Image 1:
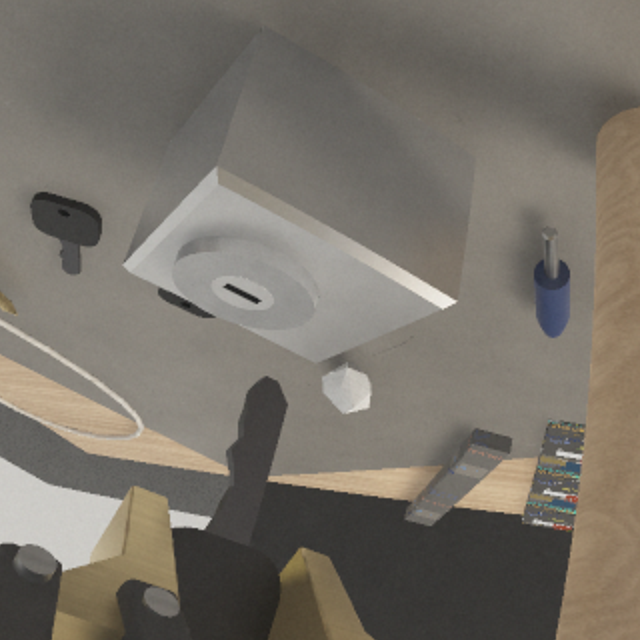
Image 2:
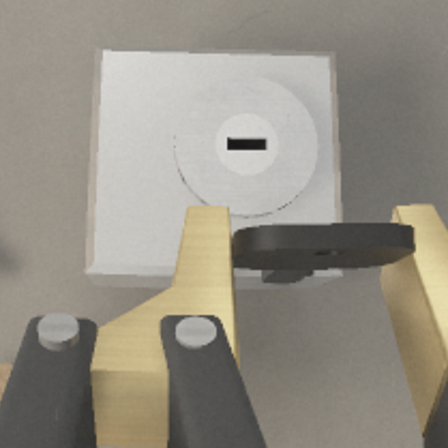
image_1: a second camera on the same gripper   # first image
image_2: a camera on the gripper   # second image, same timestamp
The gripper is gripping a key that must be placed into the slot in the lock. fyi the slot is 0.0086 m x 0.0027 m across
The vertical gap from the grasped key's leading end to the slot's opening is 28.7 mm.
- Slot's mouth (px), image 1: (242, 293)
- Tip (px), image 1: (269, 379)
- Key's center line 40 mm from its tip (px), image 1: (197, 622)
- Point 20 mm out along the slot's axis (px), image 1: (216, 378)
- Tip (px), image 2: (281, 278)
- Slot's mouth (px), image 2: (247, 144)
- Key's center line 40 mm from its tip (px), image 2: (320, 247)
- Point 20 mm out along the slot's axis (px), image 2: (258, 119)
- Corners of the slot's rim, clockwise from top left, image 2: (227, 137), (266, 138), (266, 150), (227, 149)
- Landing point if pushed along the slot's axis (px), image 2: (260, 289)
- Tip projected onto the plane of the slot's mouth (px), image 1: (309, 232)
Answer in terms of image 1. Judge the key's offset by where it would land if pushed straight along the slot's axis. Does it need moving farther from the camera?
Yes.
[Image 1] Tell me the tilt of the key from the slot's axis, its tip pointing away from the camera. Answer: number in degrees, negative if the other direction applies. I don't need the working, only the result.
-1
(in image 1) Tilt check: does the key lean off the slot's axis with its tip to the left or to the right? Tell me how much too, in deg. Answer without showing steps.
Left, 1 deg
